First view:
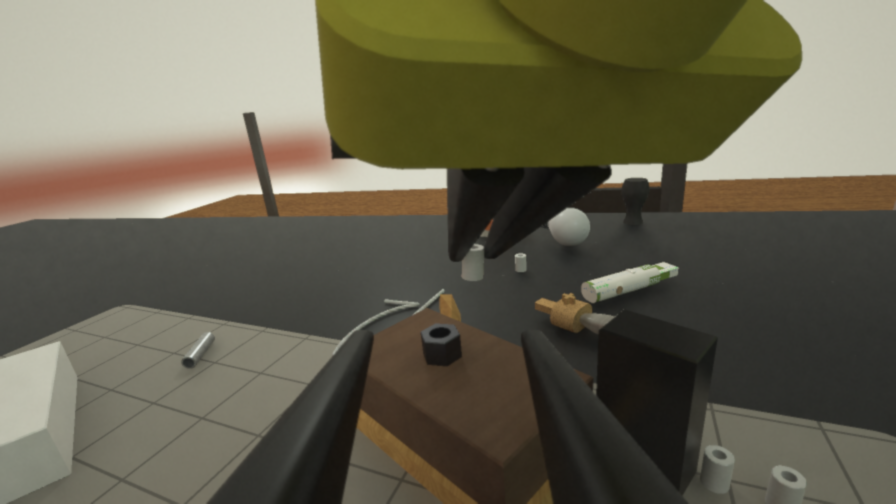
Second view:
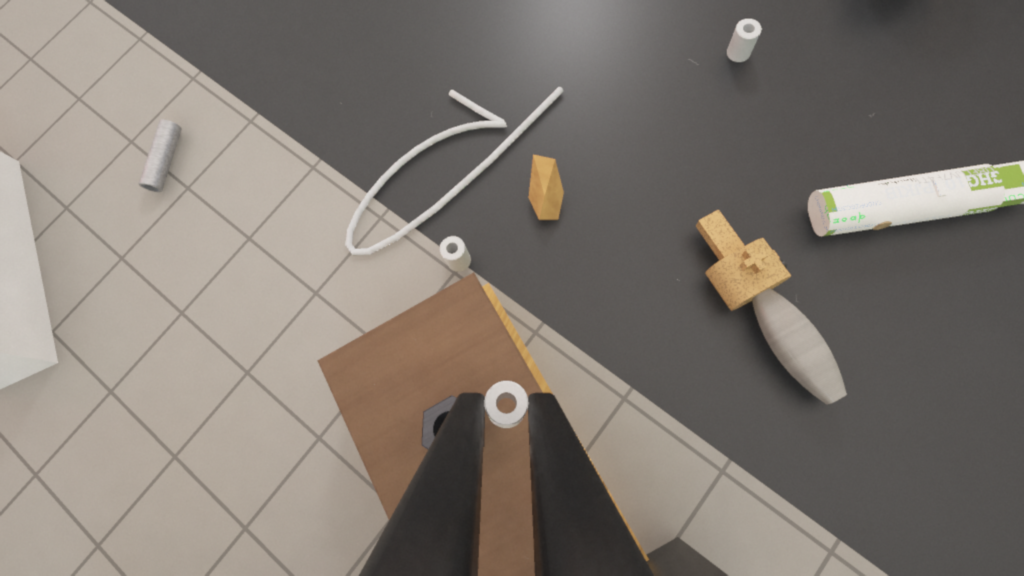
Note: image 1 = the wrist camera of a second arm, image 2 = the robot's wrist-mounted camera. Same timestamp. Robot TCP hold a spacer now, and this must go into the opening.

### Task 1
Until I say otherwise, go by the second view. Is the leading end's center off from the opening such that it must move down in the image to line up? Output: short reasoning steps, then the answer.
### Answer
Leading end at (506, 407), opening at (450, 428)
Gap along the axis ≈ 22.5 mm
Pushed straight in, it lands at (514, 413)
Its miss has a component of 14.5 px up in the image
Scale that way ≈ 3.59 px/mm
Offset = 14.5 / 3.59 = 4.0 mm
So: yes
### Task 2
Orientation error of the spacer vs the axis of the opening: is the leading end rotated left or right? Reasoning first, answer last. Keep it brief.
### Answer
Leading end at (506, 407)
10 mm back along its center line: (506, 404)
If it were straight, that would be at (501, 404)
The difference has a component of 4.5 px right
At about 4.34 px/mm, that's 4.5 / 4.34 = 1.0 mm
Its rear end leans asin(1.0 / 10) = 6° that way, so its leading end points left
So: left
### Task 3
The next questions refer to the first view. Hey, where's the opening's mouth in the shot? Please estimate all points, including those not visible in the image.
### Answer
(439, 332)
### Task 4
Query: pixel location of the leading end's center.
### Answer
(472, 276)
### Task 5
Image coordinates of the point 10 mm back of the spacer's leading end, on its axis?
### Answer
(473, 256)
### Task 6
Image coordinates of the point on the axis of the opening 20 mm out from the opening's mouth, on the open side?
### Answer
(435, 293)
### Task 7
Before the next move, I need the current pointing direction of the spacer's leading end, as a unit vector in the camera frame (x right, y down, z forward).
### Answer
[-0.01, 0.95, 0.33]
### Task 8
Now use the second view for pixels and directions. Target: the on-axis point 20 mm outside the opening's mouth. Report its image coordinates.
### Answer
(434, 425)
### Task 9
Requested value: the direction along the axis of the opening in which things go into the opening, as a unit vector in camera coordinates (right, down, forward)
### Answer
[0.10, 0.27, 0.96]
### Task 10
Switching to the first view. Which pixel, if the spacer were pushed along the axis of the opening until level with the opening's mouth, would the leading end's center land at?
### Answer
(475, 320)
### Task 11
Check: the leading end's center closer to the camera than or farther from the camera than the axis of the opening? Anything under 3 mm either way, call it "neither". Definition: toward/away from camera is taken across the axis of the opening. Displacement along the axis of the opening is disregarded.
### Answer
farther
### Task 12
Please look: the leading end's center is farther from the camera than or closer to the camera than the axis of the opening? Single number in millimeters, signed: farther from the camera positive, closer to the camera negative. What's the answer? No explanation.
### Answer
8.4
